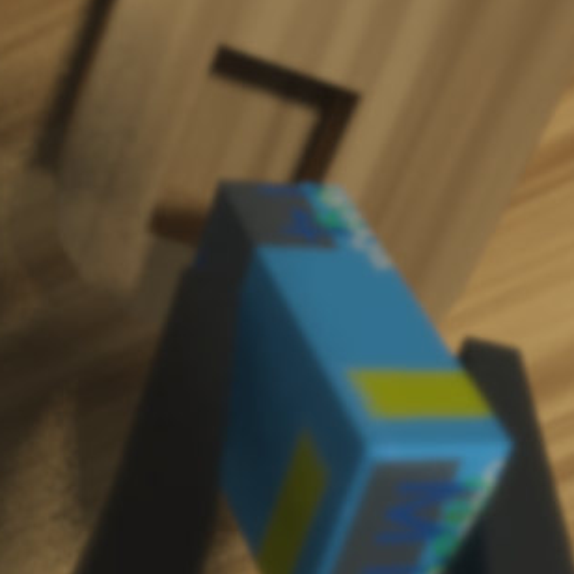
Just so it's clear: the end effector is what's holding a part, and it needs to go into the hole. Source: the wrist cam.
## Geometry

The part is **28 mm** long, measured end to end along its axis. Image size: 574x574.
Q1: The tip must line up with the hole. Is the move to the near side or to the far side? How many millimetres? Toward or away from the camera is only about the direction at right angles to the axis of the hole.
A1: Near side, 3 mm
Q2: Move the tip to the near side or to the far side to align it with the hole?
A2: Near side
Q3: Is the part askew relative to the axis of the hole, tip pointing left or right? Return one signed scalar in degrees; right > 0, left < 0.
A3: -19
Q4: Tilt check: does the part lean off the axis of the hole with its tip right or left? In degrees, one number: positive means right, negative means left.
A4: -19
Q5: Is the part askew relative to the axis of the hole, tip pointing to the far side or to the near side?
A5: Near side
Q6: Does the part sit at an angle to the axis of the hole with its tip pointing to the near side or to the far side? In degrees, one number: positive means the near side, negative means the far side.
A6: 6
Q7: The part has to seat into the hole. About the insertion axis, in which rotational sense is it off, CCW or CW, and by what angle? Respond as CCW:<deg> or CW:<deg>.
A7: CCW:5
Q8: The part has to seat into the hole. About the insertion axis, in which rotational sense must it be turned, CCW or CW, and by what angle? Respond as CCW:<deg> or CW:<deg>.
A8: CW:5
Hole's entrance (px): [251, 163]
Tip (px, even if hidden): [249, 266]
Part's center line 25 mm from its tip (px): [380, 509]
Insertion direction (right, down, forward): [-0.04, -0.40, 0.91]
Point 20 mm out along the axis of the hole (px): [247, 302]
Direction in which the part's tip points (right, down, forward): [-0.36, -0.49, 0.80]
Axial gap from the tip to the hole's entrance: 10 mm
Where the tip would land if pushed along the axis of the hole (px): [251, 201]
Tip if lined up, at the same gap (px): [249, 226]
